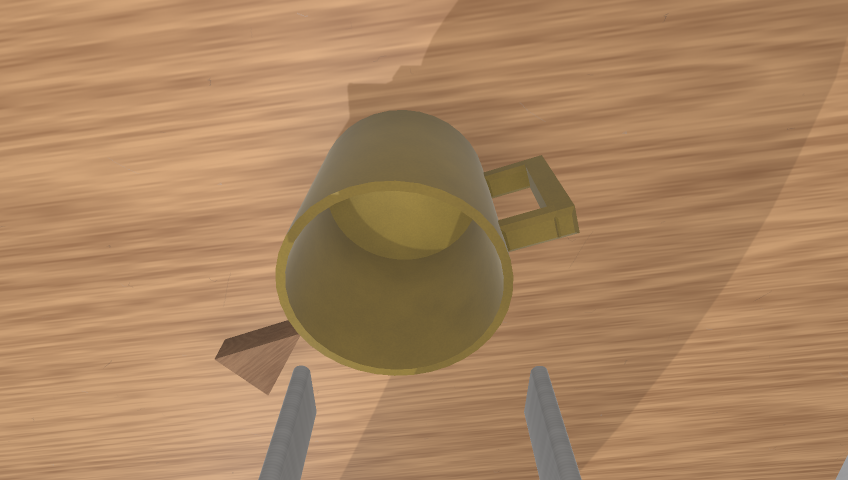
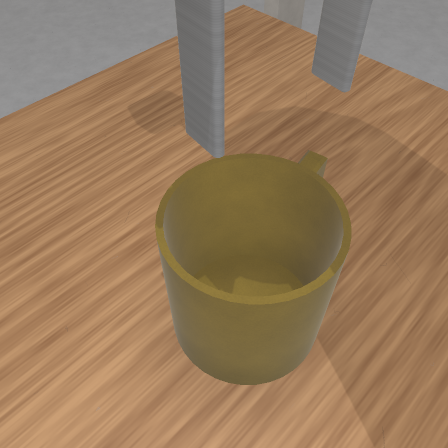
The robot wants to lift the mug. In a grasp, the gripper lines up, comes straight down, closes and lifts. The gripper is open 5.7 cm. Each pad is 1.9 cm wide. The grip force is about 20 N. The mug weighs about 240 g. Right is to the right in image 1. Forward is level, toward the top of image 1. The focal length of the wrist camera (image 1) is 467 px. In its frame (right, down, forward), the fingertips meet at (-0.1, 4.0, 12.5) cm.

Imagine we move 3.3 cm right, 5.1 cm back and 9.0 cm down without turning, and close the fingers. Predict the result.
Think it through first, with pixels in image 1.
Open fingertips: (430, 319) and (547, 319)
Their height above the table: 4.8 cm
Way in: a finger hits the mug at (428, 365).
Answer: A finger hits the mug on the way in.
